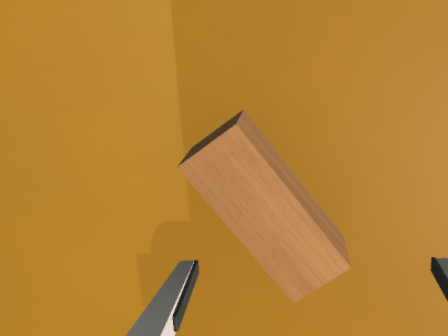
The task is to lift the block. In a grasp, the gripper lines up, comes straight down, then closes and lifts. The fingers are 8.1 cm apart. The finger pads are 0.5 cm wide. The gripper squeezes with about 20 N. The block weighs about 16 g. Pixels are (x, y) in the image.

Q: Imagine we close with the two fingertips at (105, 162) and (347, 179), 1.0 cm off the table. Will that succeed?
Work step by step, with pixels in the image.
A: Way in: clear.
The fingers overlap it by 0.9 cm from their tips.
Width at the pads: 3.5 cm
Once gripped, the pads press on it about 10° from head-on.
Weight: about 16 g
Center of mass: (268, 205), 1.5 cm horizontally from the middle of where it's gripped
The pads can hold that.
Answer: Yes
